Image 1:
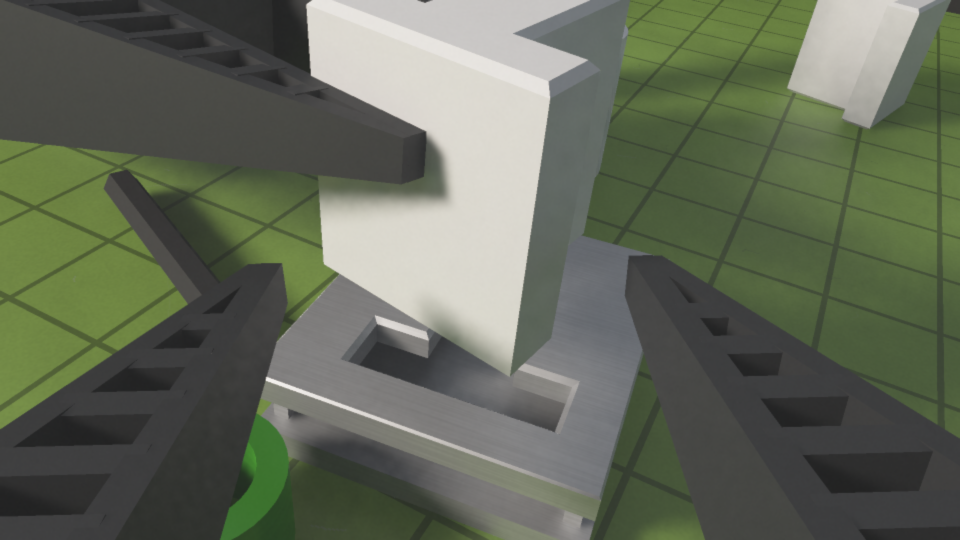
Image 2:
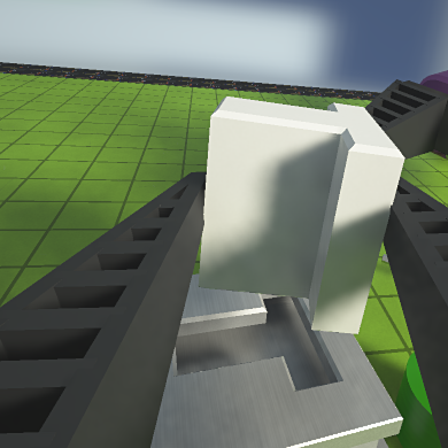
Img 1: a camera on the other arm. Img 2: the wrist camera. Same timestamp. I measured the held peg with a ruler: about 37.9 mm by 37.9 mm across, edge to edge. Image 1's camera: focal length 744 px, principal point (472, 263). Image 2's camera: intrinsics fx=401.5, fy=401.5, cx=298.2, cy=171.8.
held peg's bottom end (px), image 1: (484, 266)
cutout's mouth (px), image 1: (486, 325)
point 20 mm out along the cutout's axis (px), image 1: (497, 238)
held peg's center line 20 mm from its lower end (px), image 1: (494, 164)
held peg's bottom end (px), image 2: (275, 277)
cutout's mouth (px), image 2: (247, 333)
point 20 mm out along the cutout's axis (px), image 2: (253, 274)
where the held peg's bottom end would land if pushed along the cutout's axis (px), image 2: (269, 330)
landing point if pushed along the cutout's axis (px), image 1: (475, 345)
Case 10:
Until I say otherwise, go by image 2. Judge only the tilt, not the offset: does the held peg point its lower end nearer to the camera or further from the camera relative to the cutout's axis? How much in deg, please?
1° nearer
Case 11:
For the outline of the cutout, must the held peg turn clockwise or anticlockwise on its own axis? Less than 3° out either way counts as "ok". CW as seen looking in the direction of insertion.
anticlockwise
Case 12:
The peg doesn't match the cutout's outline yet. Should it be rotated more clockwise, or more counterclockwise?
It should be rotated more counterclockwise.
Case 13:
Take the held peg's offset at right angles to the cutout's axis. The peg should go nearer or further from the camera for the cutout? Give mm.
Nearer, 2.0 mm.
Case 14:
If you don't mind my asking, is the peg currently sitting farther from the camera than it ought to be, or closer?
farther
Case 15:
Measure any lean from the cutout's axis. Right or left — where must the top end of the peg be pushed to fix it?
It must be pushed to the left.
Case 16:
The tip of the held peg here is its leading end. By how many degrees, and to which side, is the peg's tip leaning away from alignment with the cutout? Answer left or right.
2 degrees, left
